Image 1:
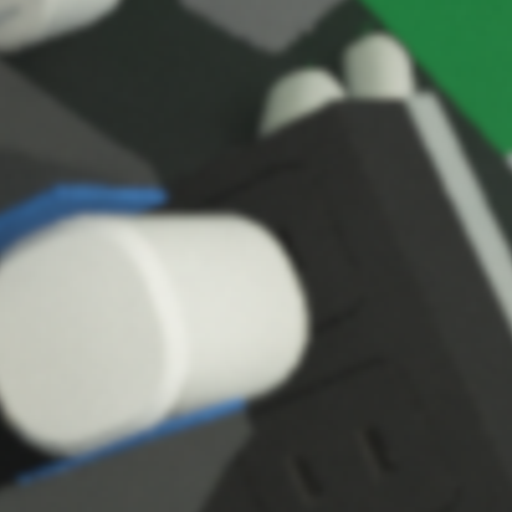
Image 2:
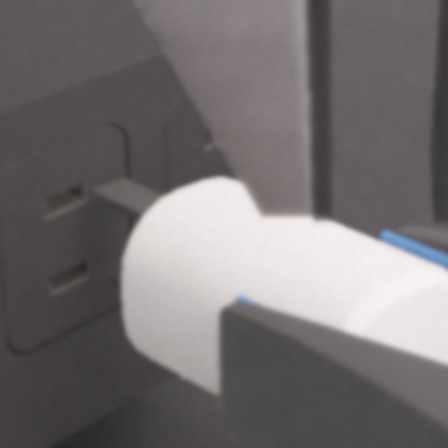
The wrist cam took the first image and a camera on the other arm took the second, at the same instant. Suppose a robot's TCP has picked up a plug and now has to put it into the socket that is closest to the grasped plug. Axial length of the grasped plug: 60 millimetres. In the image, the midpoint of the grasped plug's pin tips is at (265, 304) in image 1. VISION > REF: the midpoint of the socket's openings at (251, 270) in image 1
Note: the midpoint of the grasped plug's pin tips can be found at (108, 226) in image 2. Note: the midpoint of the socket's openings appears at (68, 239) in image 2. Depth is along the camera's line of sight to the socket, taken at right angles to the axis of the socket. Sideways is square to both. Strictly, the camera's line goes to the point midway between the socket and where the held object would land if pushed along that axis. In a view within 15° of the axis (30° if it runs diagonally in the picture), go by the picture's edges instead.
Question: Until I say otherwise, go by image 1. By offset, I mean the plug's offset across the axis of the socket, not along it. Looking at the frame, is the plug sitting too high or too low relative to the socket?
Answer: Too low

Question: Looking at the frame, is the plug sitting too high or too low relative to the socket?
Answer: Too low

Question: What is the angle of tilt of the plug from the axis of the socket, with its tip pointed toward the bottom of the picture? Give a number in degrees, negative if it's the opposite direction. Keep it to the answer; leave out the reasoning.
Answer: 4.9

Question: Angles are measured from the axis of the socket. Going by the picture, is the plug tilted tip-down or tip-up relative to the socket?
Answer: tip-down

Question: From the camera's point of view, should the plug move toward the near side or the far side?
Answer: Toward the far side.
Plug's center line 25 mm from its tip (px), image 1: (199, 315)
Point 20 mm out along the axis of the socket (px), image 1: (199, 288)
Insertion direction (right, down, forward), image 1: [0.36, -0.09, 0.93]
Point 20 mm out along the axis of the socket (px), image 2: (162, 283)
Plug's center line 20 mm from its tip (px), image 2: (194, 269)
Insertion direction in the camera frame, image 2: [-0.78, -0.29, 0.56]
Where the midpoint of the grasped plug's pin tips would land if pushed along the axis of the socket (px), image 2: (97, 221)
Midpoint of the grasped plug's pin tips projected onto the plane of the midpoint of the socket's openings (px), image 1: (270, 302)

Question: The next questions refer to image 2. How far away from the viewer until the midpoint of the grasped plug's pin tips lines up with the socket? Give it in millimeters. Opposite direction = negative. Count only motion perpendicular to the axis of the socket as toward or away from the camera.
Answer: -4.0
